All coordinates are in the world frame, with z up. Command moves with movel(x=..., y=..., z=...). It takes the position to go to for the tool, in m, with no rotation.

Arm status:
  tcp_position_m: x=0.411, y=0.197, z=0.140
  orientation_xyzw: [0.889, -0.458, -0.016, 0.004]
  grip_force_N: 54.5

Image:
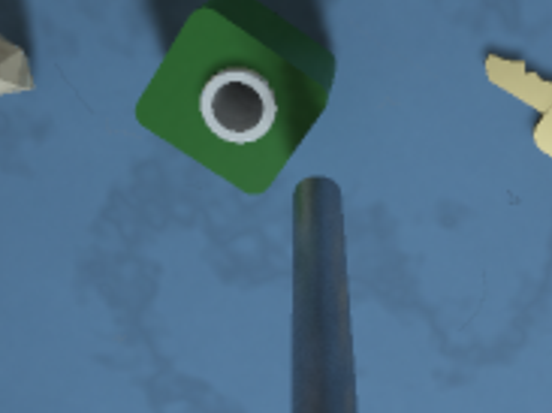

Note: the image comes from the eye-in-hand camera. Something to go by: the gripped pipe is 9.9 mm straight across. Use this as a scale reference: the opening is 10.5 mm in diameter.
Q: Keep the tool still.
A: movel(x=0.411, y=0.197, z=0.140)
